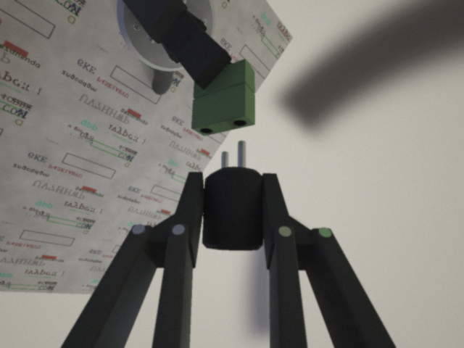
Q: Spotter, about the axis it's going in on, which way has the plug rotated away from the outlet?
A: Counterclockwise
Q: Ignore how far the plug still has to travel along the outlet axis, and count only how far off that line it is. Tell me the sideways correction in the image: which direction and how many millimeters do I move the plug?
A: Left, 5.6 mm
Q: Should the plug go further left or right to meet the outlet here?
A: left
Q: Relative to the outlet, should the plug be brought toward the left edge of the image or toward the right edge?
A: It should be brought toward the left edge.
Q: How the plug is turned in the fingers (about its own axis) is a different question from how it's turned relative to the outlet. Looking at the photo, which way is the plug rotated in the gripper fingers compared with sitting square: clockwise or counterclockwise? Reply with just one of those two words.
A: clockwise
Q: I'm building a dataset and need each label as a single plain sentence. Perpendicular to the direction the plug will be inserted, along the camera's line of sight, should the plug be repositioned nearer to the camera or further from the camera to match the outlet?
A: It should be repositioned nearer to the camera.
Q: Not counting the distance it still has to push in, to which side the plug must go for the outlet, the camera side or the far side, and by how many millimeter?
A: To the camera side, 17.0 mm.
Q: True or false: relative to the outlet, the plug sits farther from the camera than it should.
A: True
